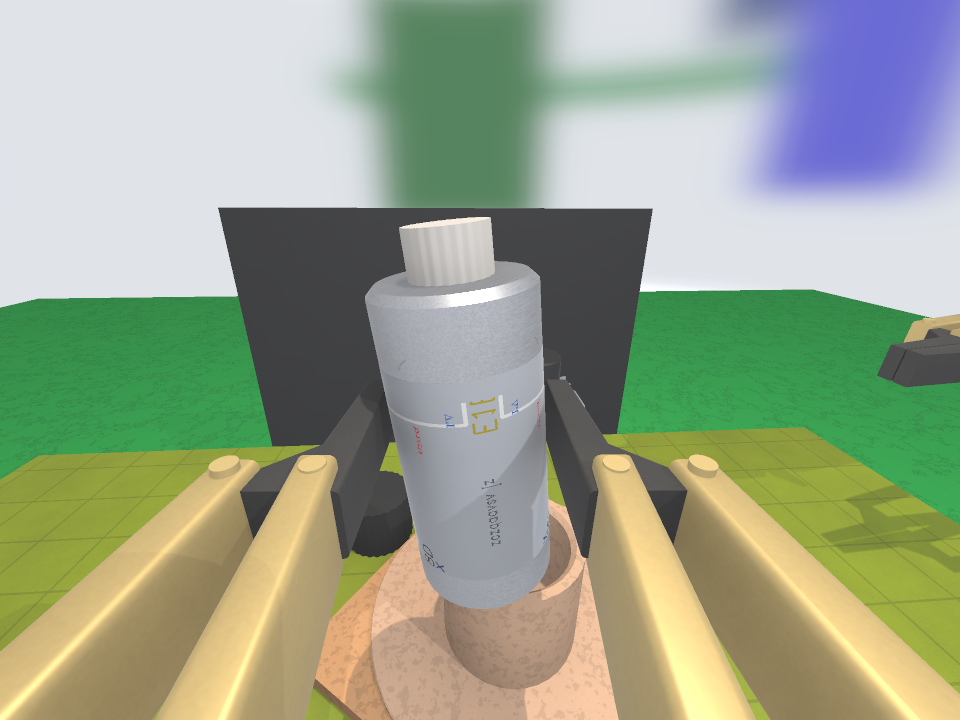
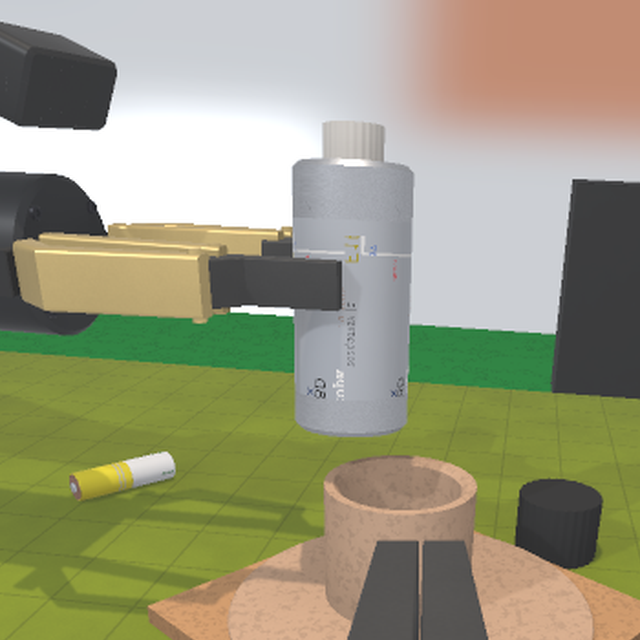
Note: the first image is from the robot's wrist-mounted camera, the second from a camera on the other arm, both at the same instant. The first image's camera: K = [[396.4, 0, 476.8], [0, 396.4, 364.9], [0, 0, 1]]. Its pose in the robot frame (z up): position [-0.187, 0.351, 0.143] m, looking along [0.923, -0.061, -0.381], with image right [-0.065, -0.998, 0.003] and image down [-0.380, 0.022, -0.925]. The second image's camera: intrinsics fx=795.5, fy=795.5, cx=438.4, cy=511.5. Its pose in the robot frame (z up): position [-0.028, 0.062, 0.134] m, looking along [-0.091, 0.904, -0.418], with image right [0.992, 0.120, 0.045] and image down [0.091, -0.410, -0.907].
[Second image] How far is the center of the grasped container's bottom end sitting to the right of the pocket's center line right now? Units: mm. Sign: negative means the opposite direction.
-18.5

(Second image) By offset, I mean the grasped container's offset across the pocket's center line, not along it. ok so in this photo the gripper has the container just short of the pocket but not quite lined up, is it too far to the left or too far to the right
too far to the left

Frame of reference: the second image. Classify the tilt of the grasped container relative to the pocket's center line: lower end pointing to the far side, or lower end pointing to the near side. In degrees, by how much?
6.0° to the near side

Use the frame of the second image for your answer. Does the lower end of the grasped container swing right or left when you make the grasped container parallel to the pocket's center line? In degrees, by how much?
0.3° right

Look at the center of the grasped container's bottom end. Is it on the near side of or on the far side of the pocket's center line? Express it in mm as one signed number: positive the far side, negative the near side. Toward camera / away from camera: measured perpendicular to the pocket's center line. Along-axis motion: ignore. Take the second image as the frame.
16.3
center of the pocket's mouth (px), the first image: [512, 536]
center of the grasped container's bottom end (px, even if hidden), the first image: [486, 552]
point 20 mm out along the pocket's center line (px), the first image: [514, 496]
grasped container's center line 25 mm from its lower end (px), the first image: [478, 492]
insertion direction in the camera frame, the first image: [0.00, 0.92, 0.38]
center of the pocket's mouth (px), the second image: [400, 482]
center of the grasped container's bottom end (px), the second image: [351, 425]
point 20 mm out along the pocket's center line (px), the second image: [402, 430]
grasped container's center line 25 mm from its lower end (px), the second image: [352, 358]
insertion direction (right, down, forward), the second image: [-0.05, 0.91, 0.42]
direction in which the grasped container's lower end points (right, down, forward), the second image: [-0.04, 0.95, 0.32]
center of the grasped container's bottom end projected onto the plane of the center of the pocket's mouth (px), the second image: [351, 465]
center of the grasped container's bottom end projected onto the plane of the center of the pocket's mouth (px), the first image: [485, 586]
